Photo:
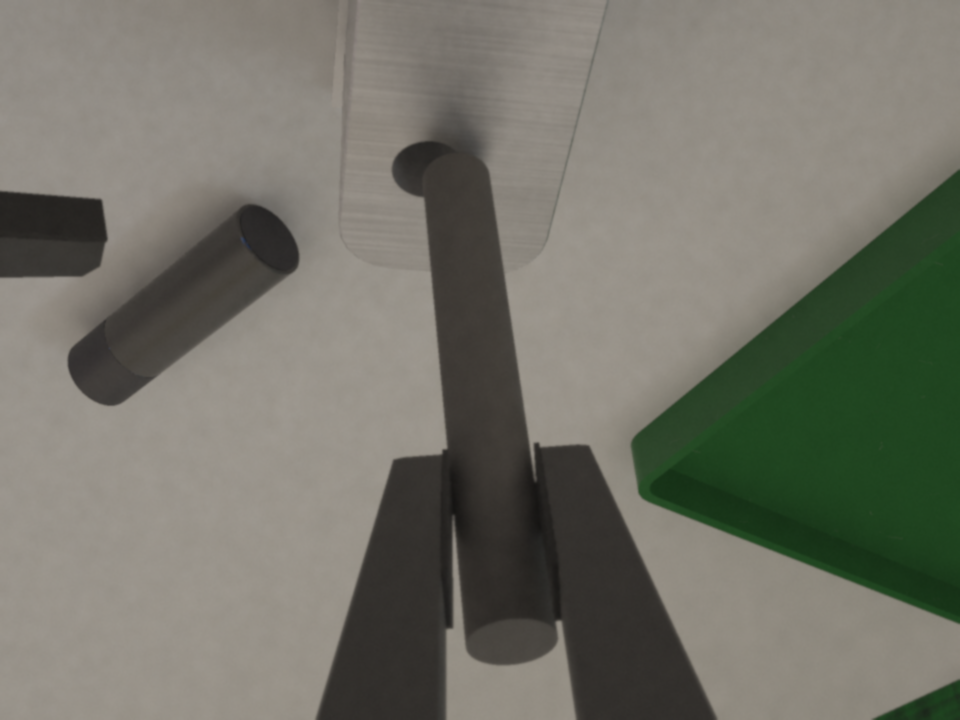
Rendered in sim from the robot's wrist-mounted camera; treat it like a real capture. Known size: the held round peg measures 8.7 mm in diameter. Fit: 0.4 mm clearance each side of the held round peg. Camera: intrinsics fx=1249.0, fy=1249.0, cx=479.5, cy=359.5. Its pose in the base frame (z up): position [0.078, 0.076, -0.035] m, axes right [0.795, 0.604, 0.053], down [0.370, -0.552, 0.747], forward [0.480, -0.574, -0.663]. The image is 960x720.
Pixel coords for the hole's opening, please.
(428, 169)
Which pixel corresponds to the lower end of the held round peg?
(456, 179)
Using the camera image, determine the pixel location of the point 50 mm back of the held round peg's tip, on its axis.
(494, 500)
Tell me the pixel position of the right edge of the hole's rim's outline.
(464, 168)
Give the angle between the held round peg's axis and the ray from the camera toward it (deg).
40°
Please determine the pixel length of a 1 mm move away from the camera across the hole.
6.0
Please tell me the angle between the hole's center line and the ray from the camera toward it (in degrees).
40°
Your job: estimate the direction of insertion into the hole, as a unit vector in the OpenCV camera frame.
[-0.05, -0.75, 0.66]
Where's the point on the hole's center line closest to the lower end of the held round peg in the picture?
(428, 186)
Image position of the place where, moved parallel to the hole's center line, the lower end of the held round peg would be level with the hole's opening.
(455, 163)
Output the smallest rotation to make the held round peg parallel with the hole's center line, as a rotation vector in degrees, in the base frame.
[1, -2, 0]
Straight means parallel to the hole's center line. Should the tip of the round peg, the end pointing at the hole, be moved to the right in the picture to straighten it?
Yes
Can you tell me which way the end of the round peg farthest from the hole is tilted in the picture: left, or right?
Right
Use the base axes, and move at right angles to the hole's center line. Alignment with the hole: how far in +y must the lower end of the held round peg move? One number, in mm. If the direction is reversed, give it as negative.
-3
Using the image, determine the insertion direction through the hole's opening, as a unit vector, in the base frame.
[0.00, 0.00, -1.00]
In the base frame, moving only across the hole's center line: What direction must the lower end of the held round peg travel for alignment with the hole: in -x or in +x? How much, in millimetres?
-x, 2 mm
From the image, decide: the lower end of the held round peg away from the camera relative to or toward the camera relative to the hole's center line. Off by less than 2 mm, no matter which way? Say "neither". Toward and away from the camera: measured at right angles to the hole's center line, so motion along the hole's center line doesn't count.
neither
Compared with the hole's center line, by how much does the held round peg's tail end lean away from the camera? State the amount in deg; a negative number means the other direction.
0
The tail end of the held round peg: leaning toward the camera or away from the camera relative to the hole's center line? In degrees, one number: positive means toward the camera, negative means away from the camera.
0
